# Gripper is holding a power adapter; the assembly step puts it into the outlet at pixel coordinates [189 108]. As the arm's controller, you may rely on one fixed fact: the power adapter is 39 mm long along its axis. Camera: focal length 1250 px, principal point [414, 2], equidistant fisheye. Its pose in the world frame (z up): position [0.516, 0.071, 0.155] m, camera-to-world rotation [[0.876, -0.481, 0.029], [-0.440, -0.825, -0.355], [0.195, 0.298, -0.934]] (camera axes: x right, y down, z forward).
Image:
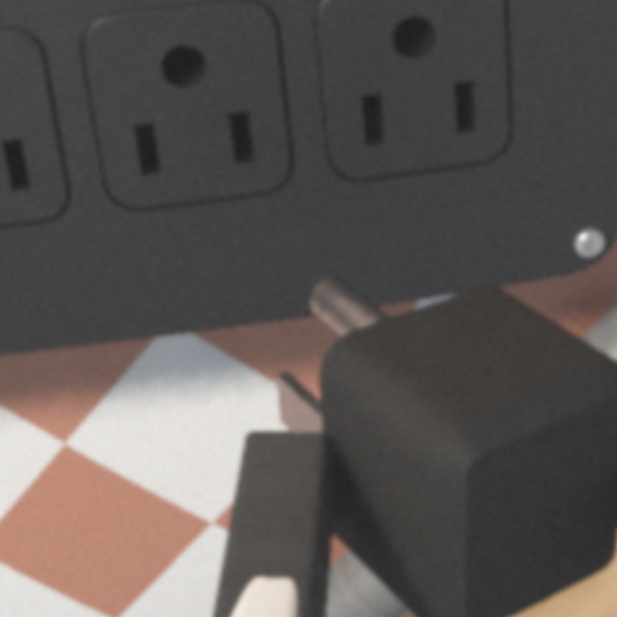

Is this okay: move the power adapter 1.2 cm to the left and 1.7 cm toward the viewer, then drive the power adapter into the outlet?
No. Swing the power adapter's tail end 22 degrees to the left, pivoting on its tip. Turn it 4 degrees anticlockwise, as seen from its tail end. Then make that move, and guide it straight in.

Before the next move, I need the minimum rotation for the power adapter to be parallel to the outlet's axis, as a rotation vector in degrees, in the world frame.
[-8, -21, 0]

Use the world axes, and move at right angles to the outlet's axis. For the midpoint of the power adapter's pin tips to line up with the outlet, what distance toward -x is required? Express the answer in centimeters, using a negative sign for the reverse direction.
0.5

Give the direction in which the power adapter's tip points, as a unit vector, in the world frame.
[-0.36, 0.13, -0.93]

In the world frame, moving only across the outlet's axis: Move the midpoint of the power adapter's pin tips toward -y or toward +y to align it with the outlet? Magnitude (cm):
2.0 cm +y
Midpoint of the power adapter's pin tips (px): [329, 340]
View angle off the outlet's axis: 22 degrees
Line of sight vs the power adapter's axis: 41 degrees
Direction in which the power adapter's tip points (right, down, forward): [-0.55, -0.21, 0.81]

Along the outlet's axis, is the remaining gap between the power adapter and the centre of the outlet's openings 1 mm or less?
No
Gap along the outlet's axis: 3.5 cm
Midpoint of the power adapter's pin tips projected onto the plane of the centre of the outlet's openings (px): [295, 204]
